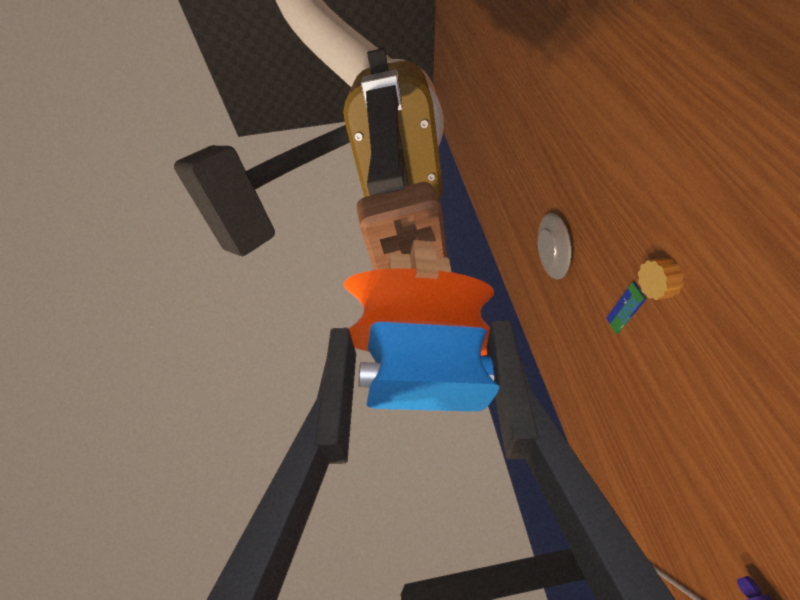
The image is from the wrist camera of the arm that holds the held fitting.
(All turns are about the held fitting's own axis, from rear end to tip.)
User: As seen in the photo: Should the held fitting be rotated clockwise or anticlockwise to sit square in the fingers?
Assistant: Anticlockwise
